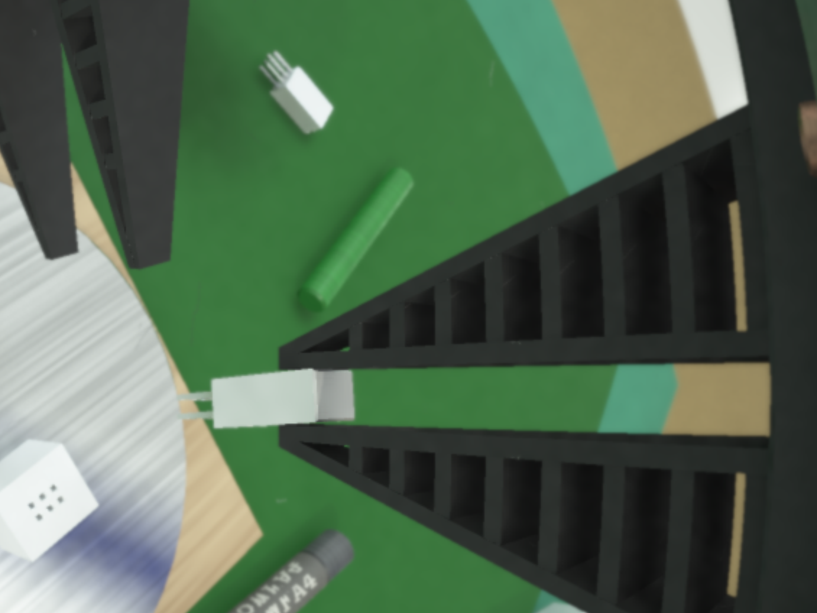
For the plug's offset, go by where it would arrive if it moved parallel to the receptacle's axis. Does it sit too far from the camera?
Yes.
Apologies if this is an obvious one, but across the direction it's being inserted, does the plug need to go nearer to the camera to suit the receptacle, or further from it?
nearer
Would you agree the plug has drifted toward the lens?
No
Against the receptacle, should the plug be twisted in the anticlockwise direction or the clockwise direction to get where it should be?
anticlockwise
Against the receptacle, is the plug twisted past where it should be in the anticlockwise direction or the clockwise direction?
clockwise
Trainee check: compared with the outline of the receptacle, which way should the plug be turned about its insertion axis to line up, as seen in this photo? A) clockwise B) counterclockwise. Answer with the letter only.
B
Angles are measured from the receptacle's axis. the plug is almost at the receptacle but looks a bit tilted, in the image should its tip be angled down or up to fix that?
its tip should be angled up.
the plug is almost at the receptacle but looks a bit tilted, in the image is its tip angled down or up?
its tip is angled down.
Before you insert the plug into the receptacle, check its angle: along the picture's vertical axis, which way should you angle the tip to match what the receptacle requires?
Up
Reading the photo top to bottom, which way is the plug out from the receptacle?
Toward the top
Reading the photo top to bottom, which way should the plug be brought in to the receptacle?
Toward the bottom
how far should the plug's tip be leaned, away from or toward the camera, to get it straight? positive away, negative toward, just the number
+9°
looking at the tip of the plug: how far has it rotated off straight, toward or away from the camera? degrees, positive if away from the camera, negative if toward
-9°
